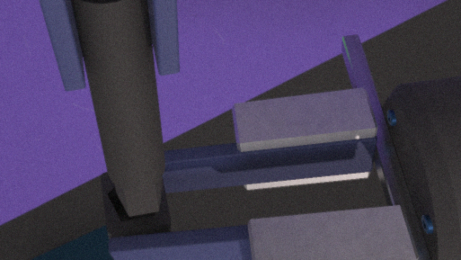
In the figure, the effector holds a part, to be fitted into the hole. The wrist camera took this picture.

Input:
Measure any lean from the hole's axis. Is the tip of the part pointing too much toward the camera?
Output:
Yes
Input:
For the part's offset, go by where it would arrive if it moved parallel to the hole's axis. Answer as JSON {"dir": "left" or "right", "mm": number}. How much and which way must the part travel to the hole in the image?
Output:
{"dir": "left", "mm": 2.1}
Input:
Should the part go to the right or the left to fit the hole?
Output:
It should go to the left.
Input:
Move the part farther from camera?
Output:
Yes
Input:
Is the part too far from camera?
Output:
No
